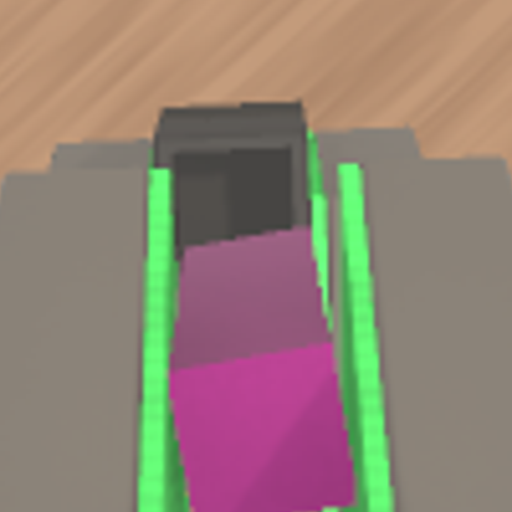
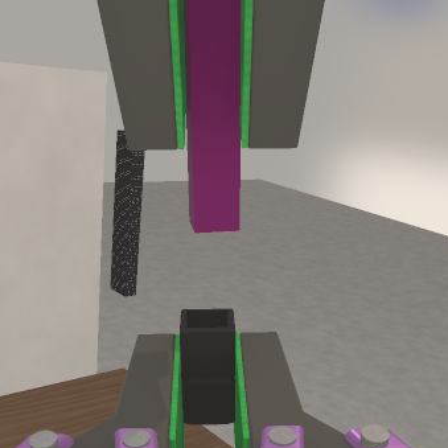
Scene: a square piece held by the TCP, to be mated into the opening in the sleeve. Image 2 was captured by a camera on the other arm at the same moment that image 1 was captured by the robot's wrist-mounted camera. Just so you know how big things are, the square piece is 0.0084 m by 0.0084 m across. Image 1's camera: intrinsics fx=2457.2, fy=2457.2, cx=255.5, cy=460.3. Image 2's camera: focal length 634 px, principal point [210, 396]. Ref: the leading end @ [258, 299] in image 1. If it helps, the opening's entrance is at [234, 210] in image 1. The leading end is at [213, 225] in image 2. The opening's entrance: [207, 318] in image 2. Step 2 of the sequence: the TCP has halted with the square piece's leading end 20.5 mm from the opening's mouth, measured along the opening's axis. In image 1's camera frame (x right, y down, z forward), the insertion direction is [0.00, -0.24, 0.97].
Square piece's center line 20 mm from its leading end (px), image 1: [260, 358]
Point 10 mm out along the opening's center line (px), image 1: [233, 230]
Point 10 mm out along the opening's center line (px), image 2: [206, 273]
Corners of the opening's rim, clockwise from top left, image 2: [186, 310], [227, 310], [229, 327], [185, 327]
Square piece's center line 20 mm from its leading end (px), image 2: [212, 111]
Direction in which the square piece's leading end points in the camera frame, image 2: [0.01, 0.86, 0.51]
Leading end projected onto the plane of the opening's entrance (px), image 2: [215, 324]
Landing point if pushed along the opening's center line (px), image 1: [257, 251]
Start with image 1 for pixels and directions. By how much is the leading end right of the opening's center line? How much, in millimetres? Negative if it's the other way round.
+1.7
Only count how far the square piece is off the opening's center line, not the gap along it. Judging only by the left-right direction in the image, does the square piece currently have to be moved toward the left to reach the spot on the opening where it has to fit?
Yes
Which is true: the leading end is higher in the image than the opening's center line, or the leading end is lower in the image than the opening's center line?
Lower
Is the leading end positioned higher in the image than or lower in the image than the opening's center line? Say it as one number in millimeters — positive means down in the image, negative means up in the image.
+3.1
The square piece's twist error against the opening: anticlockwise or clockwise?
The twist error is anticlockwise.
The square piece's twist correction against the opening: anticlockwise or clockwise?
The twist correction is clockwise.
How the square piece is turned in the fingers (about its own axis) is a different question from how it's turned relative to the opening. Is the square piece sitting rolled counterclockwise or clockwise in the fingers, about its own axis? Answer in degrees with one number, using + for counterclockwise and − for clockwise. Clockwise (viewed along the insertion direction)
+9
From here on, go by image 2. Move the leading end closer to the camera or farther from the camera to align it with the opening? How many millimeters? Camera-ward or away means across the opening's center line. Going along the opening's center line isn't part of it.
3.1 mm farther
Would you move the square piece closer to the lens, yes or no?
No
